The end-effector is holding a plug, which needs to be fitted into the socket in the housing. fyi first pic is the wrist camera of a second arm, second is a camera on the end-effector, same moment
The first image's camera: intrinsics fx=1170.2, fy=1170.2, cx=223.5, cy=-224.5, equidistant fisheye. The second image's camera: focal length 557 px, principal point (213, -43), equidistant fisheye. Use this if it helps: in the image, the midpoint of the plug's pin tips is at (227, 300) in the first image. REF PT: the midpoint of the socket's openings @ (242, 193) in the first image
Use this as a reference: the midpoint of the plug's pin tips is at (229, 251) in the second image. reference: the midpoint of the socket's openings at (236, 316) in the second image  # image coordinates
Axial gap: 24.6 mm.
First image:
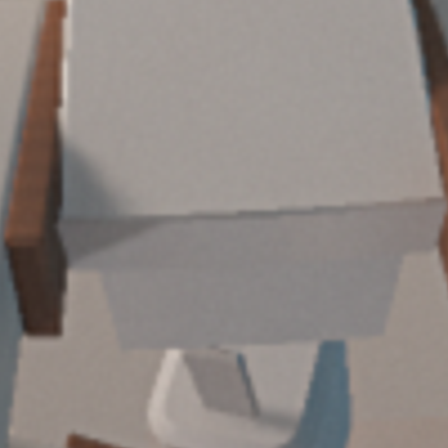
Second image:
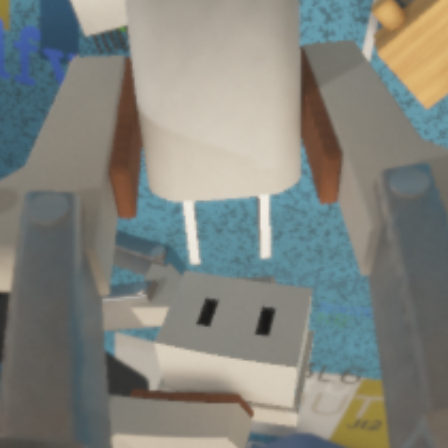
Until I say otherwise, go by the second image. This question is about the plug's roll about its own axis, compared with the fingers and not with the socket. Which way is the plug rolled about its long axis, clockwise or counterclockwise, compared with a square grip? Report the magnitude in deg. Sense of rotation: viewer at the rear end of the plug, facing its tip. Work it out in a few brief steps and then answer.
Across its tip, its midline runs from (191, 253) to (267, 247)
Square in the fingers, that would run from (191, 253) to (267, 247)
So it's rolled about 0°
Answer: 0 degrees

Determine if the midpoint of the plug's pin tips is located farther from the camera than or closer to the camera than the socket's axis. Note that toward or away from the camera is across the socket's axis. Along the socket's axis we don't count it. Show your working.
The second image: tip at (229, 251), socket at (236, 316)
The first image: tip at (227, 300), socket at (242, 193)
Let g be the gap along the axis, d the offset away from the second image's camera, and s the offset to the right in the second image
s ≈ -0.7 mm
In the second image it looks 12.7 mm out along the axis: 0.57 g + 0.82 d = 12.7
In the first image it looks -1.9 mm across the axis (right is positive): 0.97 d + 0.23 s = -1.9
Solving: g = 24.9 mm, d = -1.8 mm
Answer: Closer

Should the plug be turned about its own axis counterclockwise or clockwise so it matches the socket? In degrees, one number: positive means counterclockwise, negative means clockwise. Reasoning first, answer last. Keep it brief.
Across its tip, its midline runs from (191, 253) to (267, 247)
Matched to the socket, that would run from (192, 246) to (267, 255)
So it's rolled about 18° counterclockwise
Answer: -18

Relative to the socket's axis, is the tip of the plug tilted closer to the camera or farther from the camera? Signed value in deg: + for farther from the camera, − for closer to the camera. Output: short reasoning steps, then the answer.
If it were straight, the plug would be seen about 42° from end-on
It's seen about 48° from end-on
Its rear end leans 48 - 42 = 6° farther from the camera, so its tip points closer to the camera
Answer: -6
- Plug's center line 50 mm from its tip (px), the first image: (268, 439)
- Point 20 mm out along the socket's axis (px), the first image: (244, 281)
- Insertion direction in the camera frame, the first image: [-0.02, -0.75, -0.66]
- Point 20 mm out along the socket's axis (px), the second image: (233, 259)
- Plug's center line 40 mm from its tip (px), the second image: (215, 55)
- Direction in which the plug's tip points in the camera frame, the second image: [0.07, 0.98, 0.21]
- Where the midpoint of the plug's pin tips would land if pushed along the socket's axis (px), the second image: (233, 323)
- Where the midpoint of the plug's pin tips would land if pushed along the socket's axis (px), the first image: (222, 196)

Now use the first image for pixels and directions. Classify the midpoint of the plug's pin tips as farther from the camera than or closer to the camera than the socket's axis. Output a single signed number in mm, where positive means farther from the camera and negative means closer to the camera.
-0.2
